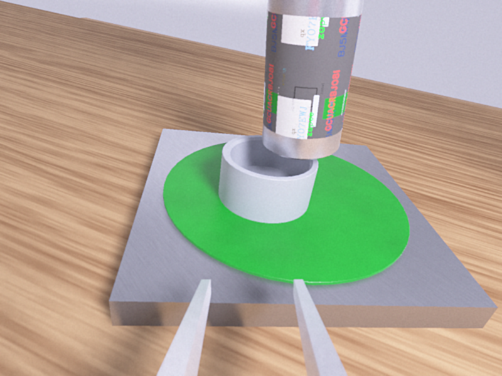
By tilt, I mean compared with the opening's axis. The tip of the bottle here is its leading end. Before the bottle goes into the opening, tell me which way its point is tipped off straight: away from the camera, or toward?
Away
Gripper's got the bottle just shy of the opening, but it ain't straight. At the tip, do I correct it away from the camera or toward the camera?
Toward
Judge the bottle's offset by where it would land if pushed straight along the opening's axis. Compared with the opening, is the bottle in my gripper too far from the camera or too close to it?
It's too far from the camera.
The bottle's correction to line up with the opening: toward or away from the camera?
Toward
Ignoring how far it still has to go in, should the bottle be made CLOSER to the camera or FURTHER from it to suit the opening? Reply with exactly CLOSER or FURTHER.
CLOSER
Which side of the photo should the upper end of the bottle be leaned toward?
The right.
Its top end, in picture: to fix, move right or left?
right
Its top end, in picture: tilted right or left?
left
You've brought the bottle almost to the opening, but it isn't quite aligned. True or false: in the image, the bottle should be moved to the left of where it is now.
True
